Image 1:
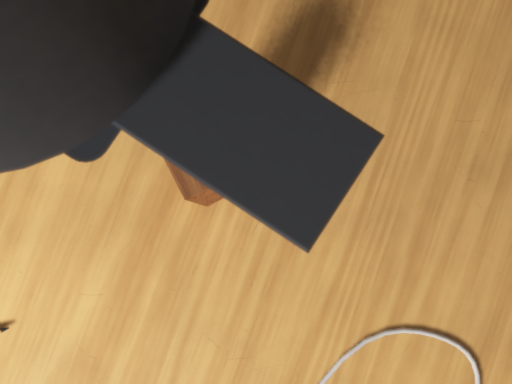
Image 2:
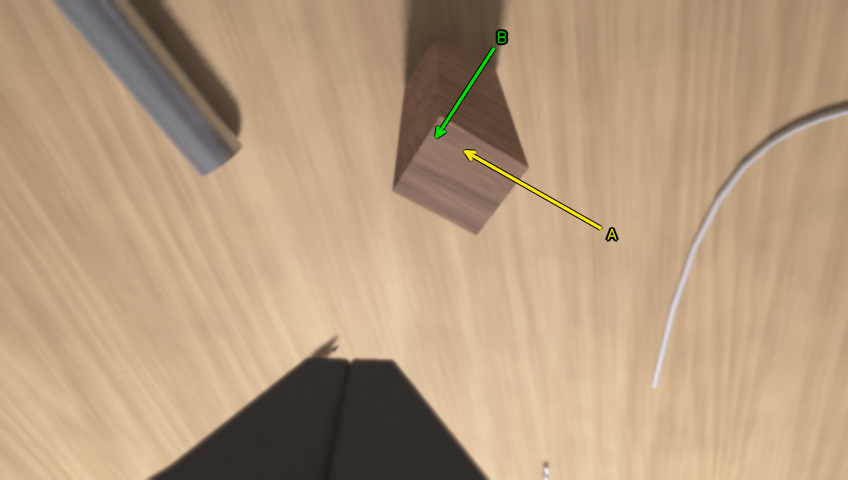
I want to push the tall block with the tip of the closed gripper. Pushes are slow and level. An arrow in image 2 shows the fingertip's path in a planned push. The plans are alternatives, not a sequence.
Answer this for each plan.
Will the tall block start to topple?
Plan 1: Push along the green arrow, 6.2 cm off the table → Yes
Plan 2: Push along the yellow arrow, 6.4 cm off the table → Yes
